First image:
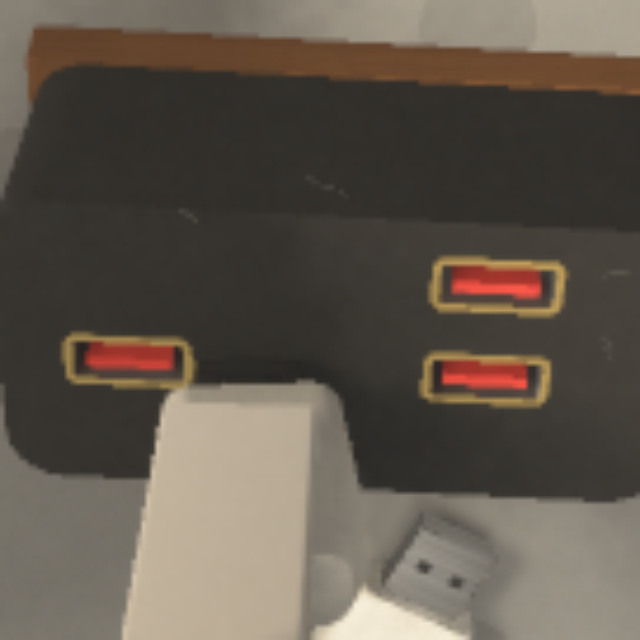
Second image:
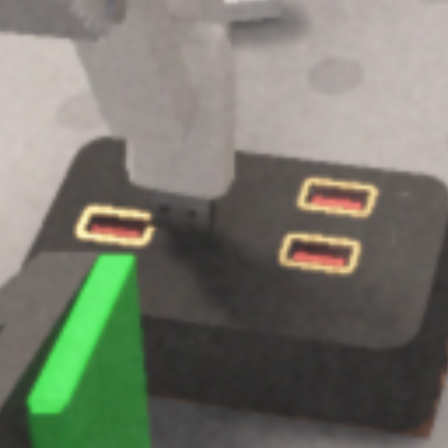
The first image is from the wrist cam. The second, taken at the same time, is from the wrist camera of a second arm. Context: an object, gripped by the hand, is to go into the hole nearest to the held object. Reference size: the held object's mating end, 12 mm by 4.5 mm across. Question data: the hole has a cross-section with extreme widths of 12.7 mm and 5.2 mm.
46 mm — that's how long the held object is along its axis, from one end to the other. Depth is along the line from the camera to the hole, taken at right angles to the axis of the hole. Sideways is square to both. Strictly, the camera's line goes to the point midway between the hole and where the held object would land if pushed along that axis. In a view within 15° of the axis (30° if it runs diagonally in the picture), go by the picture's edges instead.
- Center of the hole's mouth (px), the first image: (128, 361)
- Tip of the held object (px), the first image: (246, 375)
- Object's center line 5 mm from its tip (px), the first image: (248, 394)
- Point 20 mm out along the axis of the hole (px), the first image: (105, 479)
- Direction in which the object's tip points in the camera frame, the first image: [-0.10, -0.42, 0.90]
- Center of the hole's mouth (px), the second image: (116, 225)
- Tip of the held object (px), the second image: (182, 225)
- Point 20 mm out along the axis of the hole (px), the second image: (92, 162)
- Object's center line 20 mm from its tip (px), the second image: (181, 144)
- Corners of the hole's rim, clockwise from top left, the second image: (90, 210), (152, 218), (142, 241), (80, 232)
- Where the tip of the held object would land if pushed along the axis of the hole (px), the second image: (184, 232)
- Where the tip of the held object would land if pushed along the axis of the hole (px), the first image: (247, 363)

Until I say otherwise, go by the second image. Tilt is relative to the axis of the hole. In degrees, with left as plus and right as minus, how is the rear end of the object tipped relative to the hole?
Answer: -13°

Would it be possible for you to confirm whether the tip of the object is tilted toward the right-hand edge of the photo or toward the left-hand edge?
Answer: It is tilted toward the left-hand edge.

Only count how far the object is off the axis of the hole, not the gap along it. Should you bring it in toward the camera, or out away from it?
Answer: Out away from it

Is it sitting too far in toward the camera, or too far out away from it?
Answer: Too far in toward the camera

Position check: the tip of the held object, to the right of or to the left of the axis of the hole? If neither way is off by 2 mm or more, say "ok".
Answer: Right

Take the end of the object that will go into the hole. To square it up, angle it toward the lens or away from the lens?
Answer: Away from the lens

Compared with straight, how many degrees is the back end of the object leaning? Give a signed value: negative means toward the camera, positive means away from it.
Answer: +8°

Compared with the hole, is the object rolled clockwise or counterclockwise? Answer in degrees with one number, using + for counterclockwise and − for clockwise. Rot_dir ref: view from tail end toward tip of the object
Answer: 2
